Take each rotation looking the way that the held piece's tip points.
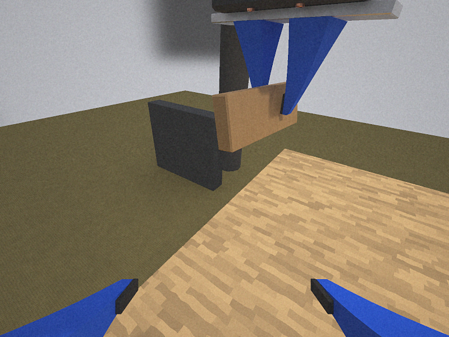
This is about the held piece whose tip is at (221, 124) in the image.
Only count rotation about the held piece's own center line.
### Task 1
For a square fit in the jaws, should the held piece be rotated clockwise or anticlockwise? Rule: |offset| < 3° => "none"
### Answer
Anticlockwise
